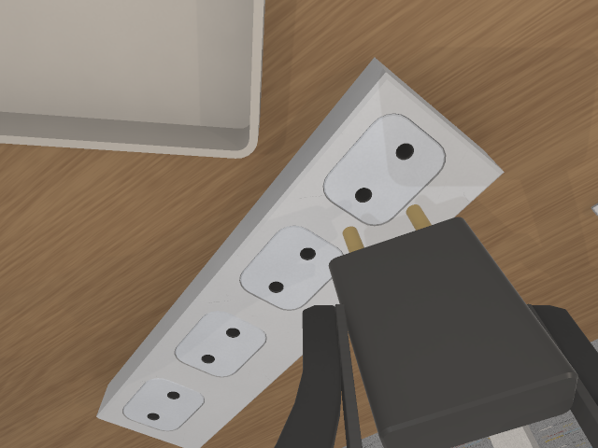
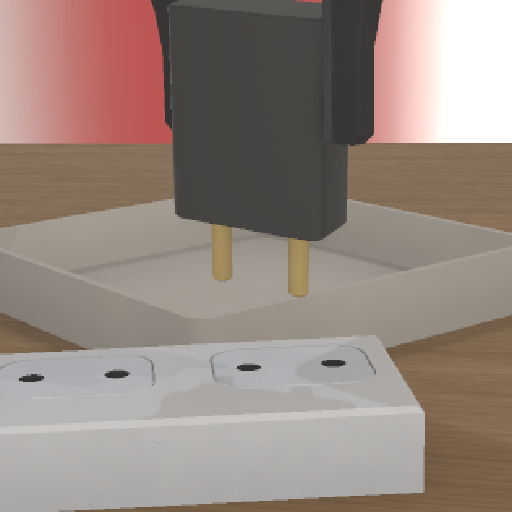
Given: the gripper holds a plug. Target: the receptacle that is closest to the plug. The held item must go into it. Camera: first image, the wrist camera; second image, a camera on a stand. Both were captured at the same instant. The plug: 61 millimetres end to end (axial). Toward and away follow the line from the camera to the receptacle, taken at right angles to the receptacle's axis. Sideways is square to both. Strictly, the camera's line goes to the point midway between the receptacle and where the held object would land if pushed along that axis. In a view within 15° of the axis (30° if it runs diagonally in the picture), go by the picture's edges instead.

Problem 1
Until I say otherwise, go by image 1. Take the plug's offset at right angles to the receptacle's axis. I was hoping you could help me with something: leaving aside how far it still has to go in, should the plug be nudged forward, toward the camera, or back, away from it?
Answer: forward
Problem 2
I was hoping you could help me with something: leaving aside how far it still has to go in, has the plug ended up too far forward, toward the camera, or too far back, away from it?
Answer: back
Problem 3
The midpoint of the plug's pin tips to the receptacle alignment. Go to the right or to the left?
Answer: Right
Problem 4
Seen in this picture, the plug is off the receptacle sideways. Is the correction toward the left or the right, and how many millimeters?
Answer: Toward the right, 5.7 mm
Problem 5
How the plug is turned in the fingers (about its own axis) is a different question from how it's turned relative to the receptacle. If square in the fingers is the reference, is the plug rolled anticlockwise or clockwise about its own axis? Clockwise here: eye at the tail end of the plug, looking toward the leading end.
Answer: Anticlockwise
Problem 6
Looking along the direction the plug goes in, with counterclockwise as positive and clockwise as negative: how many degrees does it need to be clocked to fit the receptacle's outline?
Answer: 35°
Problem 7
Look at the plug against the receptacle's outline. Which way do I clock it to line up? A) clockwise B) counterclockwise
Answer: B
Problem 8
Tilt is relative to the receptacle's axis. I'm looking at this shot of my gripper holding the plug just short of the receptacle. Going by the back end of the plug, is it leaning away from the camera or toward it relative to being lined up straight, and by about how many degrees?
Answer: Away from the camera, 7°
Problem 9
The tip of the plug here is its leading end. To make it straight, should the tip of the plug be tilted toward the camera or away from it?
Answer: The tip should be tilted 7° away from the camera.
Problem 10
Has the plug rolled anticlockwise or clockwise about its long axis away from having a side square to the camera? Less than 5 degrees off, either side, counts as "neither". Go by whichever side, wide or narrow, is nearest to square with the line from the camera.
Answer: Clockwise
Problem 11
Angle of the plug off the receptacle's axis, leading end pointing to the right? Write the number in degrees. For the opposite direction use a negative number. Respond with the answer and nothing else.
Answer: -4
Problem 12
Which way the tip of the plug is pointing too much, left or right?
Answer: It points too much to the left.
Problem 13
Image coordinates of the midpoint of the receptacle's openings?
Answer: (383, 174)
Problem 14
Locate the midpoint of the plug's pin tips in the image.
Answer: (380, 220)
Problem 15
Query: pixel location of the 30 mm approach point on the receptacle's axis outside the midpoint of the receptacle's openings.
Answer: (406, 227)
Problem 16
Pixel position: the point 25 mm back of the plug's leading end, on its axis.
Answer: (411, 282)
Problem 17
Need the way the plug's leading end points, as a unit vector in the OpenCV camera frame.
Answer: [-0.15, -0.61, 0.78]
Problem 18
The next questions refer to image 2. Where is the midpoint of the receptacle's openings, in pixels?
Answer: (291, 365)
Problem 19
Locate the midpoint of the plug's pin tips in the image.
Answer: (259, 286)
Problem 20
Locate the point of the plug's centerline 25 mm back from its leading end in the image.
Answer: (259, 176)
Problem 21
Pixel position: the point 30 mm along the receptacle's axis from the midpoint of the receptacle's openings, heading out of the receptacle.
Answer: (289, 233)
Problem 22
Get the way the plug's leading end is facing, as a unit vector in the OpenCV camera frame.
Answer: [0.03, 0.89, 0.45]
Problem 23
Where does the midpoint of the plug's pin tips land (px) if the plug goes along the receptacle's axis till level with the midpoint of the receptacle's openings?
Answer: (261, 366)
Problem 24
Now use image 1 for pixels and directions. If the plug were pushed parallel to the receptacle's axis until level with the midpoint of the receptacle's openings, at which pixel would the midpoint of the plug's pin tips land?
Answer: (369, 189)
